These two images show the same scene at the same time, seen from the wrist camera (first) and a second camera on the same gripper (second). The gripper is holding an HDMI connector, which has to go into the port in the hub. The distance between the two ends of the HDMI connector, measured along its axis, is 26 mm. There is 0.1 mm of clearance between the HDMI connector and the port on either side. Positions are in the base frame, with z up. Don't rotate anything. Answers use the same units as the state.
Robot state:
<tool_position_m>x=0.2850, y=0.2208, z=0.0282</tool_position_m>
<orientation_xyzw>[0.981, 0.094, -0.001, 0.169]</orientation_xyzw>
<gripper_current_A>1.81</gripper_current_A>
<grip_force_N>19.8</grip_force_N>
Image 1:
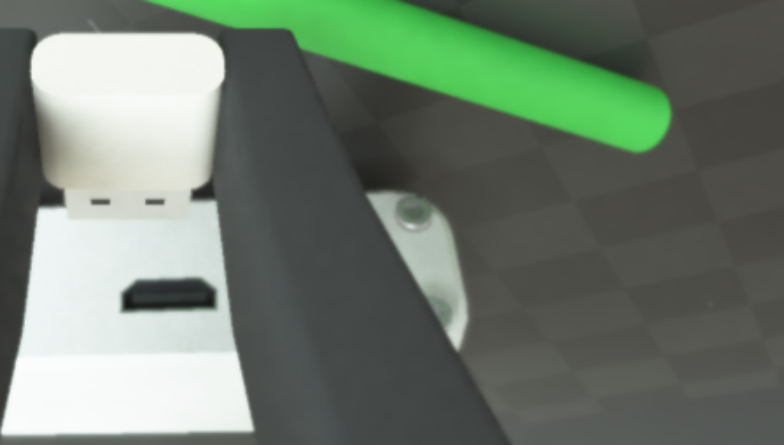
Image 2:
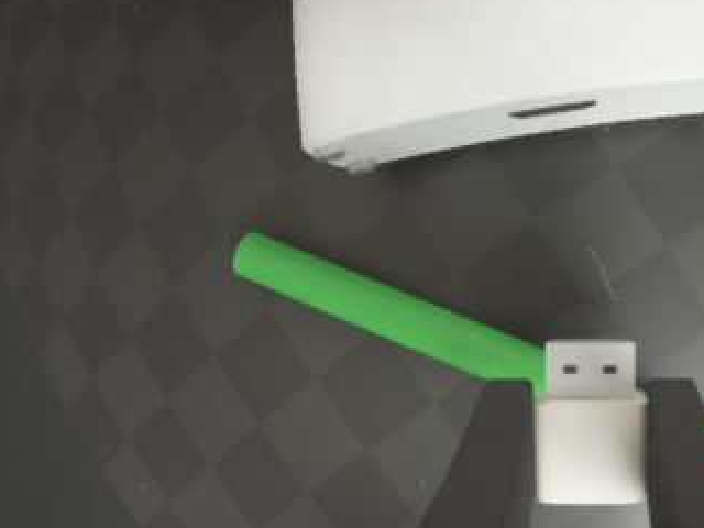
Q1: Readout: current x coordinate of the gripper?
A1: 0.2850

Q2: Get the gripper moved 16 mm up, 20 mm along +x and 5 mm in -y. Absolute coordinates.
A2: x=0.3050, y=0.2158, z=0.0442
